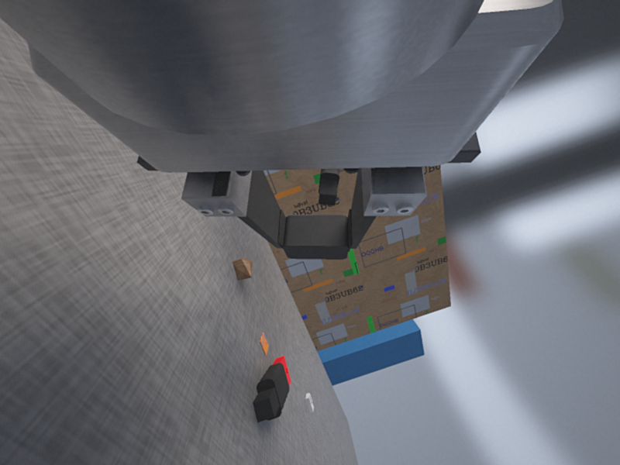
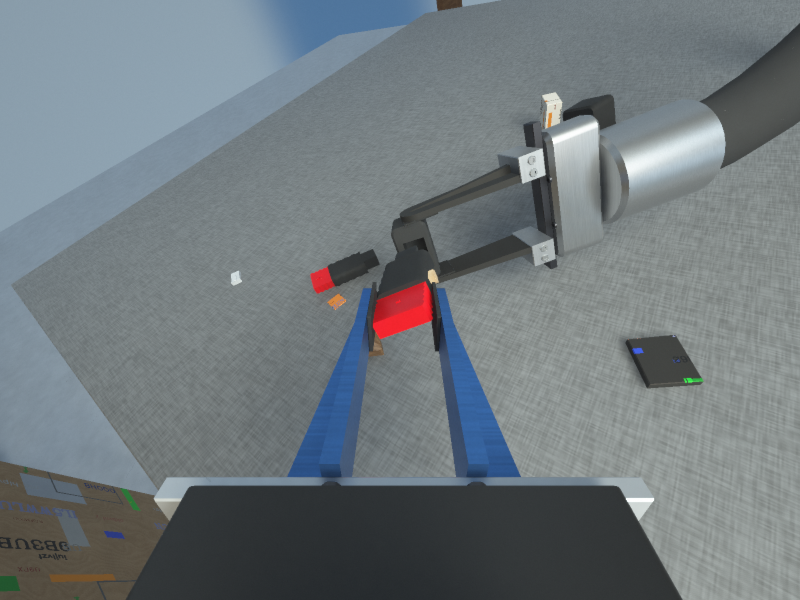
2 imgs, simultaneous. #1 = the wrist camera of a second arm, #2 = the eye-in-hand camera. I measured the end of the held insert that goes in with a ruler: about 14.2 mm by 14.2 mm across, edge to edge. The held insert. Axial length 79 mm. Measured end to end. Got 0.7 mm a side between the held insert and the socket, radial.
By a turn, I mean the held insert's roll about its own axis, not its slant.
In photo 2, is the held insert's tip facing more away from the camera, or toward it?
away
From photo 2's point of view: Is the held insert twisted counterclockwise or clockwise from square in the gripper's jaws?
counterclockwise
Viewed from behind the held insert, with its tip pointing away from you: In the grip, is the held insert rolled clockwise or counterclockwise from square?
counterclockwise
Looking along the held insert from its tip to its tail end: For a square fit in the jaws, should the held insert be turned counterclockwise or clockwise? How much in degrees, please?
counterclockwise, 25.5°
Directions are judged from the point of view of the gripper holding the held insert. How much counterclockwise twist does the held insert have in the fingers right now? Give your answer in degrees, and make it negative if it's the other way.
+25.5
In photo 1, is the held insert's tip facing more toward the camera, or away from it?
toward
